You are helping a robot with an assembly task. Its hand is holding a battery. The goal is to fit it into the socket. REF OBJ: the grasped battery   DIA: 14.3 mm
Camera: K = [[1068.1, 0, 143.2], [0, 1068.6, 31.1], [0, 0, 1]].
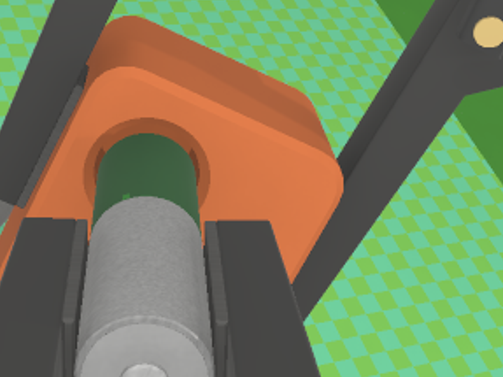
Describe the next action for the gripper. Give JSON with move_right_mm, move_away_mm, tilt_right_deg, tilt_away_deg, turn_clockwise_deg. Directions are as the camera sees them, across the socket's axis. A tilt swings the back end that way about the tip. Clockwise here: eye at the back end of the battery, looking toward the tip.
{"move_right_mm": 0.0, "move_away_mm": 0.0, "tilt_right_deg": 0, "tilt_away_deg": 0, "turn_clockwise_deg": 0}
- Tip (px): (146, 177)
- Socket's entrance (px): (146, 177)
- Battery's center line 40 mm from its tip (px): (145, 326)
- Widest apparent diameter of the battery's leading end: 98 px
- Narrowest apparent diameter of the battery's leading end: 90 px
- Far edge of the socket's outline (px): (146, 225)
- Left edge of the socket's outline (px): (93, 176)
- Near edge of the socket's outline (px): (147, 127)
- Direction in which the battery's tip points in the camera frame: [0.01, -0.28, 0.96]
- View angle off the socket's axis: 24°
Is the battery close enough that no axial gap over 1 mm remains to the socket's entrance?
Yes
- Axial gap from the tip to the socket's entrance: 0 mm
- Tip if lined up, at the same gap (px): (146, 177)
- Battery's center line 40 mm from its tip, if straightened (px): (144, 326)
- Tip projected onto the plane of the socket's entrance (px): (146, 177)
